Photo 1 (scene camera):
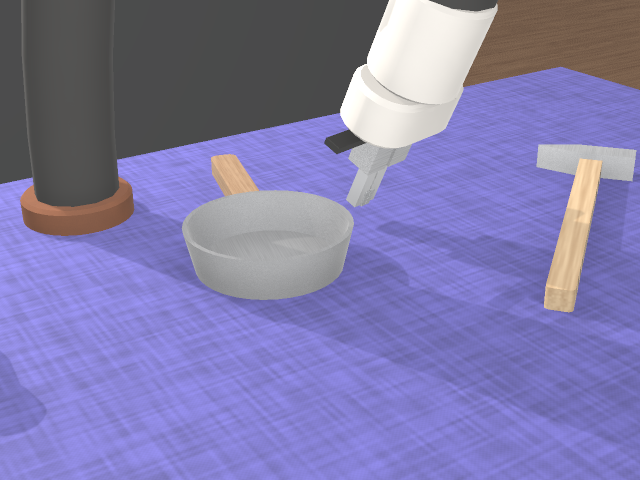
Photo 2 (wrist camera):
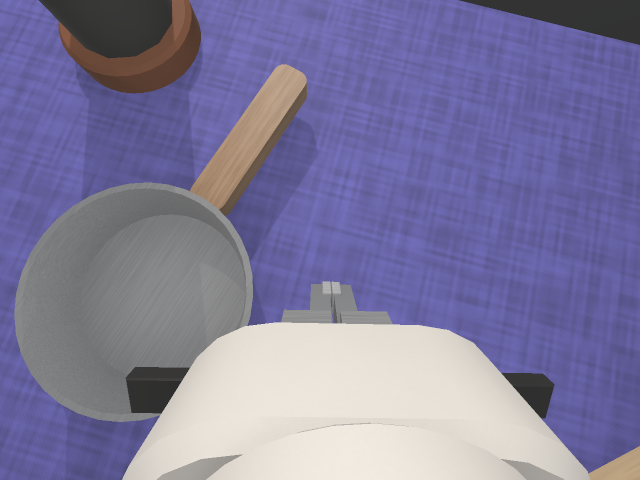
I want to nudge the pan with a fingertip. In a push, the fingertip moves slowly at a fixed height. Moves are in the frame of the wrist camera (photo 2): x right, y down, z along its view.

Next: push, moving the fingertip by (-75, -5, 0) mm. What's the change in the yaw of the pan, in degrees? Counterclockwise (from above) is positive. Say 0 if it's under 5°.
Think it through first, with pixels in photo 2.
The push goes from (330, 291) to (202, 283).
In photo 2, it goes mostly left.
The center of mass is at (166, 280). Projected to the push's height, it's at (161, 280).
The push's line passes through the center of mass.
Pushing left, through the center of mass, slides it with almost no turn.
Answer: 0

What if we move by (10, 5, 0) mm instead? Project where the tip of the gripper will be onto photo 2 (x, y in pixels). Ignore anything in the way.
(347, 300)
